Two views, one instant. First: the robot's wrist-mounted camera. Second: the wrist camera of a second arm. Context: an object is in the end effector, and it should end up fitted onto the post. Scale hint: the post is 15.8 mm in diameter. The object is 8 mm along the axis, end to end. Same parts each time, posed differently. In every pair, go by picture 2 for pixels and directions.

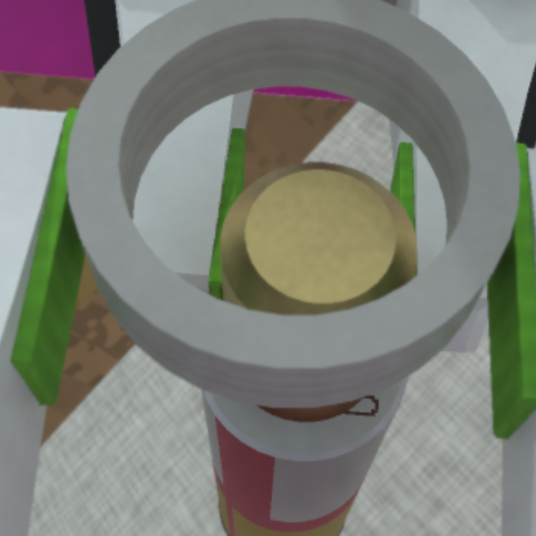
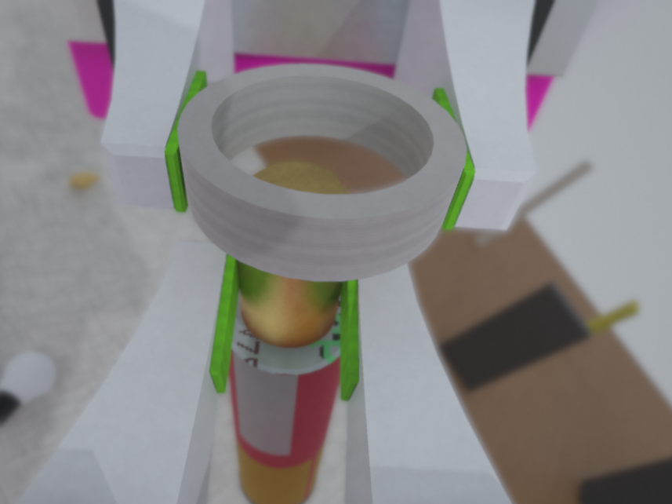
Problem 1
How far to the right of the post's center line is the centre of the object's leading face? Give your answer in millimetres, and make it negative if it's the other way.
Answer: 2

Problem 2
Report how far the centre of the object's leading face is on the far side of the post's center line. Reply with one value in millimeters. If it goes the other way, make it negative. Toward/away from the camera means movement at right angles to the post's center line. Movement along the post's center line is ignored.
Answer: -1

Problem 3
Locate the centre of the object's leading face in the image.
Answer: (316, 188)

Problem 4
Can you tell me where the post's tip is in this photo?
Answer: (296, 188)

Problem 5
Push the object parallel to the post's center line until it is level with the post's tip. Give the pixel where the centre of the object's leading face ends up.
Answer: (315, 195)

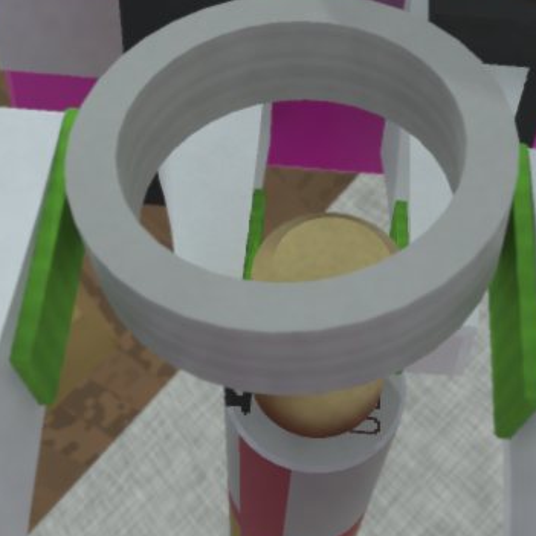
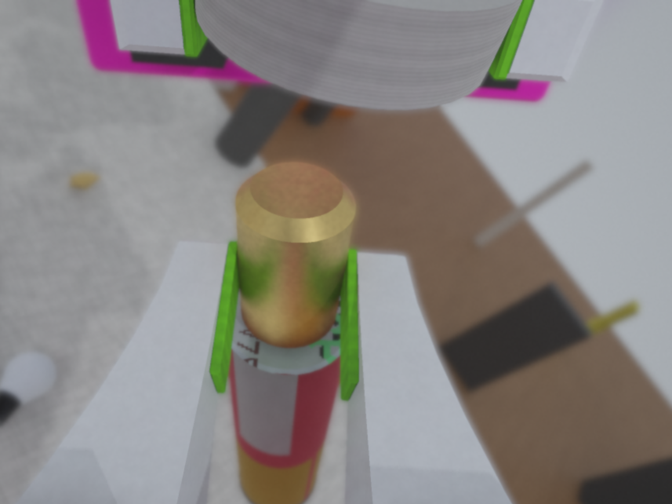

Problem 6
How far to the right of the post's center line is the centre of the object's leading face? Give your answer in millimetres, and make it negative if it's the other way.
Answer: 4

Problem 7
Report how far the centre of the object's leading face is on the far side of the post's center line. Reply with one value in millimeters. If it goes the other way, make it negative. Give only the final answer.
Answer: 6

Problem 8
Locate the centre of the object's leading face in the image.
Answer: (344, 28)

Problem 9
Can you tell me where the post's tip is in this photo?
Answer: (296, 188)

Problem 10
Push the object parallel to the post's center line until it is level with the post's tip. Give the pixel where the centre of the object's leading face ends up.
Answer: (328, 164)

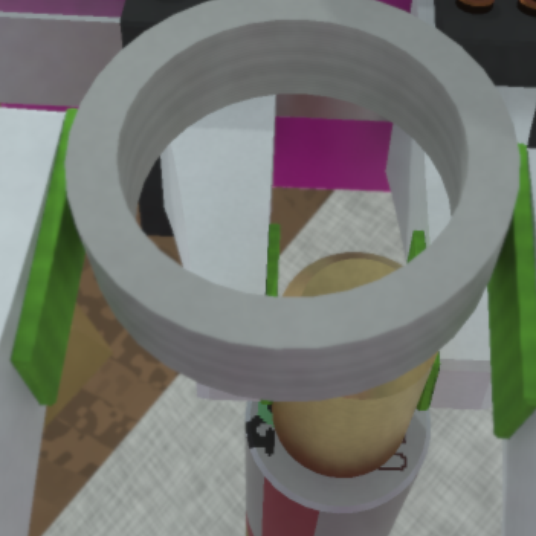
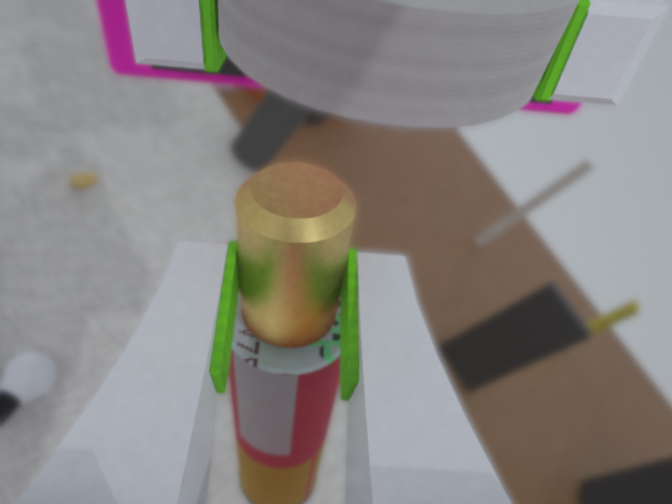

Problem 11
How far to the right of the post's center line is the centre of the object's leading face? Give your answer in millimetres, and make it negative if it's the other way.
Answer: 7

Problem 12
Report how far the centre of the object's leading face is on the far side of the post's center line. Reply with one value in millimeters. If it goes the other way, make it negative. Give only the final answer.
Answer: 1

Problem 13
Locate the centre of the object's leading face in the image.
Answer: (376, 47)

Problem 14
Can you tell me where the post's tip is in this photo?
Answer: (296, 188)

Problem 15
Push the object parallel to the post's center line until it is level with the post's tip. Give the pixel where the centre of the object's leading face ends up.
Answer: (352, 188)

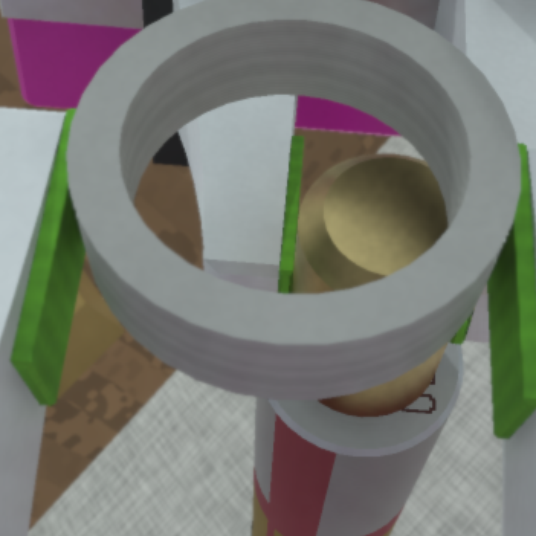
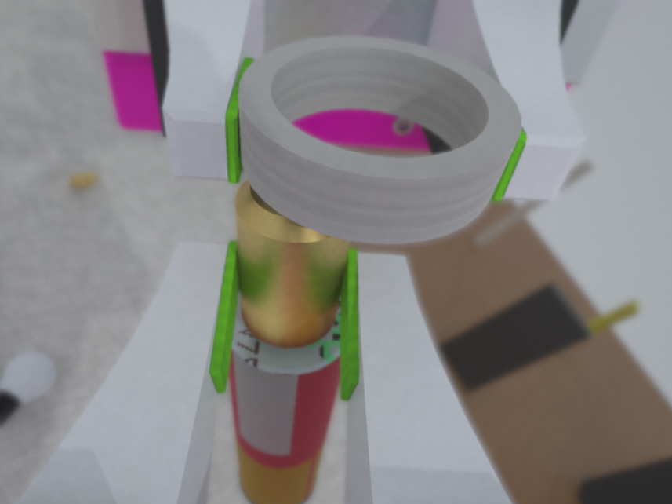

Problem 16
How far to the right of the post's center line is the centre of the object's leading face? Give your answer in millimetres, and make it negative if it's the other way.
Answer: 8

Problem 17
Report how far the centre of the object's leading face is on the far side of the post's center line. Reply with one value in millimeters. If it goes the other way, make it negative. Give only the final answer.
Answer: 3

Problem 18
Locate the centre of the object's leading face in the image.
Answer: (366, 158)

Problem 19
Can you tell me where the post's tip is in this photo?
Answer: (296, 188)

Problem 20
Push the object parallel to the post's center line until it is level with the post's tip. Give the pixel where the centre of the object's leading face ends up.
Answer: (362, 179)
